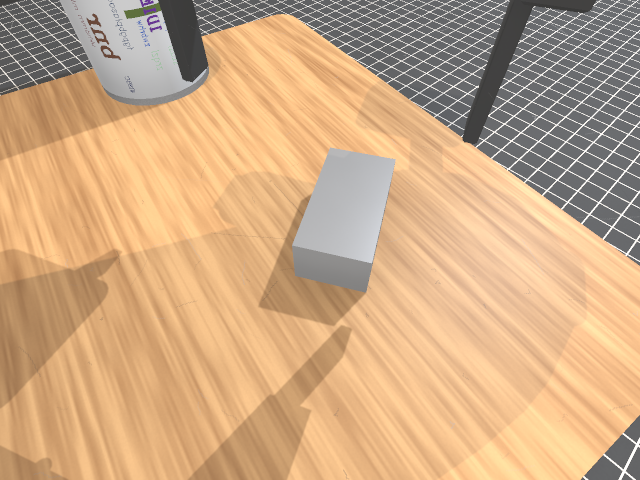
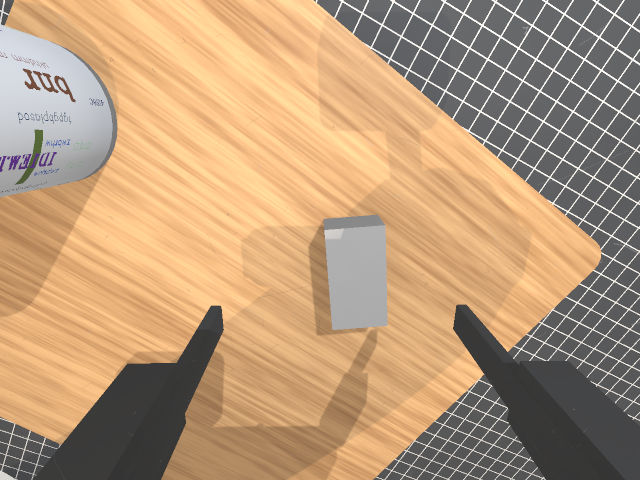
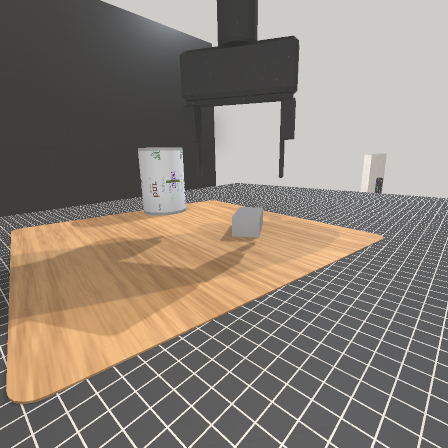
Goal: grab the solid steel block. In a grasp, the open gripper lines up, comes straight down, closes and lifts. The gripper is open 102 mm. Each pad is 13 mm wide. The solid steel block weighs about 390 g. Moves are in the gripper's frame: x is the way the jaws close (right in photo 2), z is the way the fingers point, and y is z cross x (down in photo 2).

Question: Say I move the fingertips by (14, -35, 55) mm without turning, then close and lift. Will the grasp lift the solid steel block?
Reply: No

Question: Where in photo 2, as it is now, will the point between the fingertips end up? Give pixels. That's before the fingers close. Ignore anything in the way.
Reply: (358, 211)
